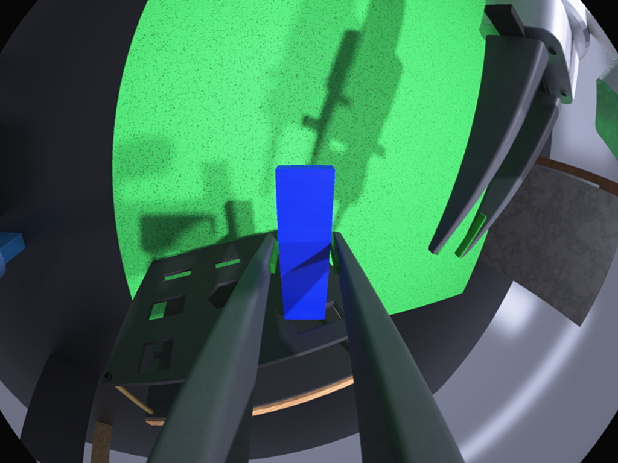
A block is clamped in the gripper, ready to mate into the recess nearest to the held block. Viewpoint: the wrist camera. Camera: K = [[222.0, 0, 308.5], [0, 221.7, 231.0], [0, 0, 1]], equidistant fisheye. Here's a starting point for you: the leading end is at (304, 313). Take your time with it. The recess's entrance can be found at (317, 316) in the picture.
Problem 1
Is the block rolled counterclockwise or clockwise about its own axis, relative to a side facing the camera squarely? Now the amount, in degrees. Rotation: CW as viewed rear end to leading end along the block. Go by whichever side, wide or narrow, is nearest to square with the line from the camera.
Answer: 0.0°
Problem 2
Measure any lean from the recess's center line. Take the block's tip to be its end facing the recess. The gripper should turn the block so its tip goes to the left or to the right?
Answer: So the tip goes to the right.
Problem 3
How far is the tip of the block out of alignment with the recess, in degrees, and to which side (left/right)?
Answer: 7.0 degrees, left
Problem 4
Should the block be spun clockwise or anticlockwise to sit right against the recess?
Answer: anticlockwise
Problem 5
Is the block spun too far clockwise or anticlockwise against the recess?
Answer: clockwise
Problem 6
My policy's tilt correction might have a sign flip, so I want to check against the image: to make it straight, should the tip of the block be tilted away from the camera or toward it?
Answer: The tip should be tilted toward the camera.
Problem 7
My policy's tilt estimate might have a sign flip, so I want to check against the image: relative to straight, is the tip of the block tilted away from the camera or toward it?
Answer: The tip is tilted away from the camera.
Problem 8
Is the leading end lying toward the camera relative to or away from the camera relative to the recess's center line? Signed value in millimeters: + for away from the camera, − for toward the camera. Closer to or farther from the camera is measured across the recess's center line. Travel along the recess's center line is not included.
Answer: 3
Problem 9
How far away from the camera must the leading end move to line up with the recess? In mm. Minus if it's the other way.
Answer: -3
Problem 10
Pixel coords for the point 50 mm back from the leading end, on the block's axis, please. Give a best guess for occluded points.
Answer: (304, 244)
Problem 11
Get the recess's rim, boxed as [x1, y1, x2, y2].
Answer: [292, 303, 342, 331]
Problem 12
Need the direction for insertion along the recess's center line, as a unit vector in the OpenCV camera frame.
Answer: [0.11, 0.90, 0.42]
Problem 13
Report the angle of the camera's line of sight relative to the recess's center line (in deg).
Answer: 43.0°
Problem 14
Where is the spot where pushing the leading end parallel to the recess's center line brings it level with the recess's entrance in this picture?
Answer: (304, 315)
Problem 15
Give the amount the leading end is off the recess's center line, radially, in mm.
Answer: 8 mm
